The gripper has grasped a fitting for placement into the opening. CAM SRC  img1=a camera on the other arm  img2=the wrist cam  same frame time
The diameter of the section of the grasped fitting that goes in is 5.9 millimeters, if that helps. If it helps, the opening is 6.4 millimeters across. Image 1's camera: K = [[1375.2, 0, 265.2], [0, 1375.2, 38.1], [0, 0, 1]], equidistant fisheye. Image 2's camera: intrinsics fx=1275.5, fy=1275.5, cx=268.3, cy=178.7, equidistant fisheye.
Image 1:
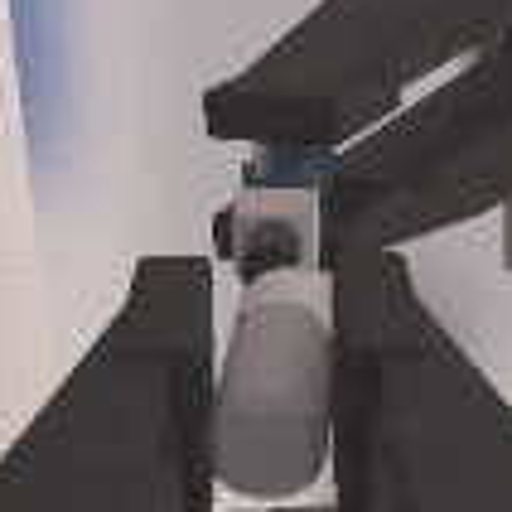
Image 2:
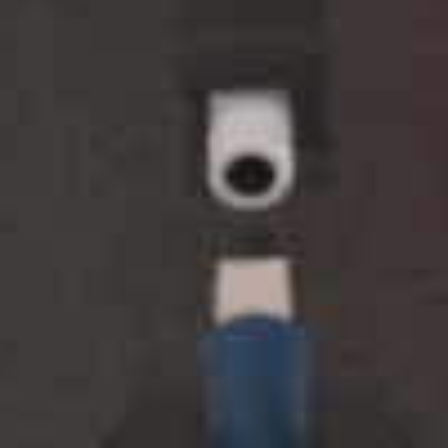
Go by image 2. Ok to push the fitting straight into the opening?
No. Move the fitting 2.7 mm toward the viewer. Then guide it straight in.
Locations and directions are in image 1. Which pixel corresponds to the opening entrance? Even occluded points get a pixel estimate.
[288, 313]
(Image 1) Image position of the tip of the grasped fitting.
[268, 272]
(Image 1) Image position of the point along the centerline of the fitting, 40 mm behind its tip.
[293, 161]
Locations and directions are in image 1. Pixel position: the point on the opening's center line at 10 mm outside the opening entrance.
[295, 275]
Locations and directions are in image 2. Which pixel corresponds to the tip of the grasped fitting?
[254, 249]
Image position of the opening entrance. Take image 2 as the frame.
[250, 175]
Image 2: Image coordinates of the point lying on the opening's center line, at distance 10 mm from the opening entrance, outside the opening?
[251, 227]
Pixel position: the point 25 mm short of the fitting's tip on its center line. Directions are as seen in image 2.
[256, 411]
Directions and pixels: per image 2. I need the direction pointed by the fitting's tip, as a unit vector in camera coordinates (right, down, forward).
[-0.02, -0.56, 0.83]
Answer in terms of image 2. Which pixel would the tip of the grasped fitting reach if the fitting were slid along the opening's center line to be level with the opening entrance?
[253, 195]
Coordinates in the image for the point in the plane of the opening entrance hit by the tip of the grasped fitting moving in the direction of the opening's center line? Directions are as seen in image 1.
[259, 311]
